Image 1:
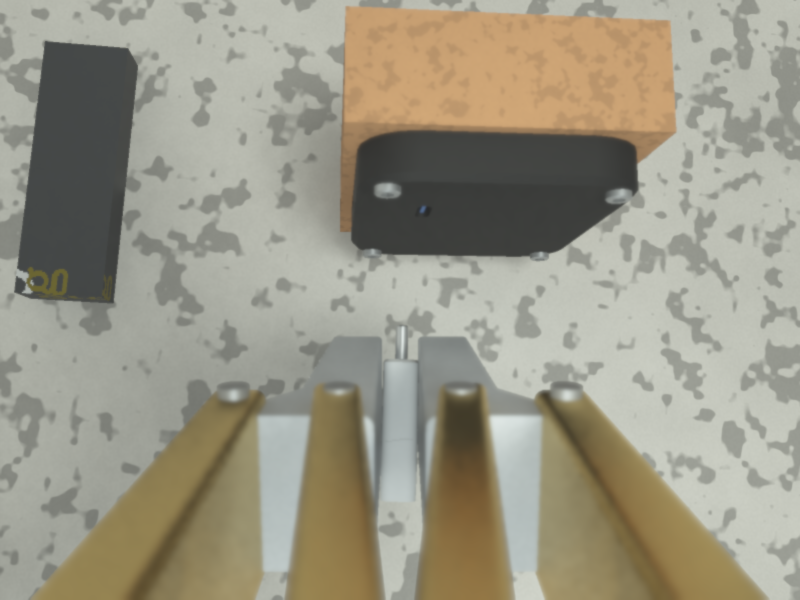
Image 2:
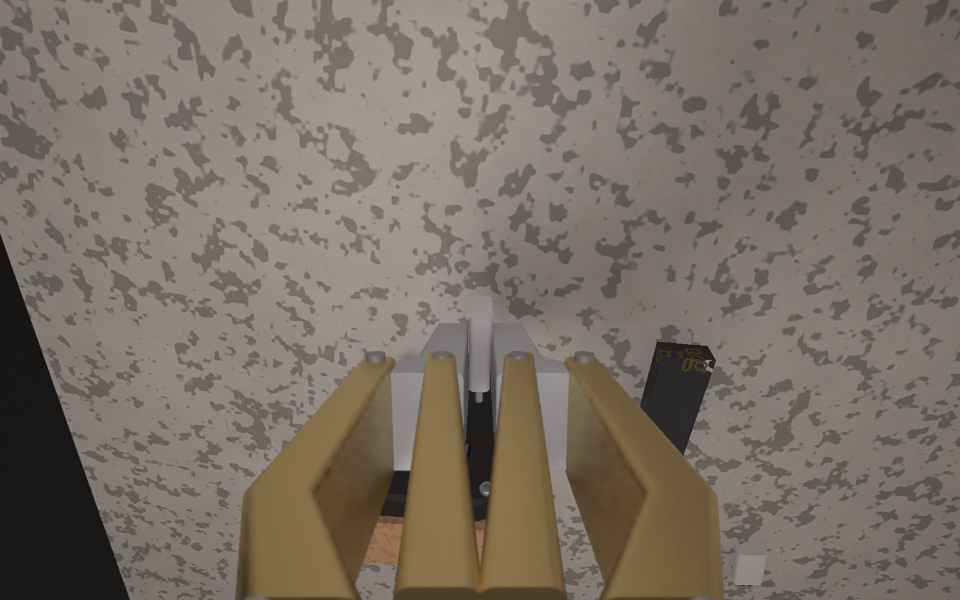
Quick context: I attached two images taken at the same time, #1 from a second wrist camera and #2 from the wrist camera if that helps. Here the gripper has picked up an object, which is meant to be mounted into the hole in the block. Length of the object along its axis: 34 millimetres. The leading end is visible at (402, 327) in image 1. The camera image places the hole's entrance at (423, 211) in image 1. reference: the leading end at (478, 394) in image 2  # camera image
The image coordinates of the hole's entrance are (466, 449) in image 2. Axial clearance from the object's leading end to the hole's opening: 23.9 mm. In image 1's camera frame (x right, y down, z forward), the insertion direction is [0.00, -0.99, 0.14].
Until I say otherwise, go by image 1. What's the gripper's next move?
Twist the object 5° clockwise, as seen from its tail end. Shift the object 4 mm to the right and 1 mm toward the viewer. Then guide it straight in.
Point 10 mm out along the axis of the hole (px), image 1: (423, 259)
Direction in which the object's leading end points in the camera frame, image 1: [0.03, -0.99, 0.15]
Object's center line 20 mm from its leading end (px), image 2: (480, 345)
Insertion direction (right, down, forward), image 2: [0.00, 0.88, 0.48]
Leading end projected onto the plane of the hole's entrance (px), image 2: (478, 447)
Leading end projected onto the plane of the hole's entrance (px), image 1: (402, 212)

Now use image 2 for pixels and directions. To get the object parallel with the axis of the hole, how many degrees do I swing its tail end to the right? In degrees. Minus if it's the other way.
-1
